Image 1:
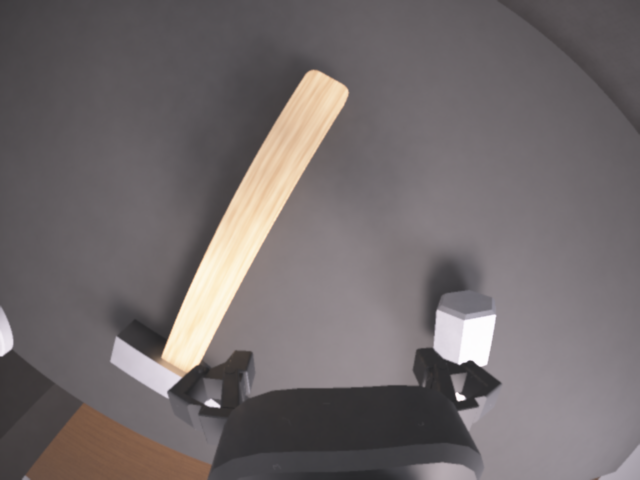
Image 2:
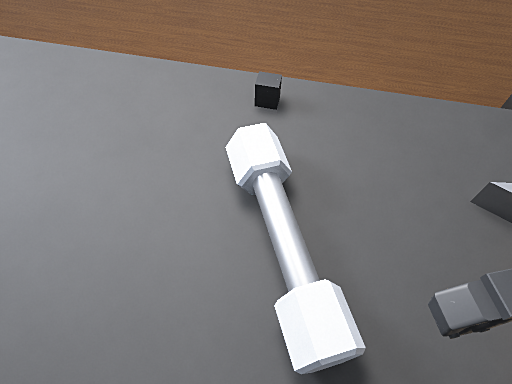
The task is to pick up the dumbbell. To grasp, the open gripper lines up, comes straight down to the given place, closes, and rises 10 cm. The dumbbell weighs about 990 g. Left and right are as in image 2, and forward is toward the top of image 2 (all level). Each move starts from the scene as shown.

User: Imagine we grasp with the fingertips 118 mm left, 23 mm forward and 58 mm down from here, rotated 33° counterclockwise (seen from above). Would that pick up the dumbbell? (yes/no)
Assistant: no

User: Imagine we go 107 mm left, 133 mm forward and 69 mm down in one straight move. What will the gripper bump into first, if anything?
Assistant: The dumbbell

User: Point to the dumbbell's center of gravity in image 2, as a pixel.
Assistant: (284, 231)

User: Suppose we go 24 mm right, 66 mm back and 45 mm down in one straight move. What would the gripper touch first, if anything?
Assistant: Nothing

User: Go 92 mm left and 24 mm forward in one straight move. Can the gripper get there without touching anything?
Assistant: Yes.

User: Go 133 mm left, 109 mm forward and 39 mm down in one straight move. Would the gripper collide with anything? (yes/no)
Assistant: no
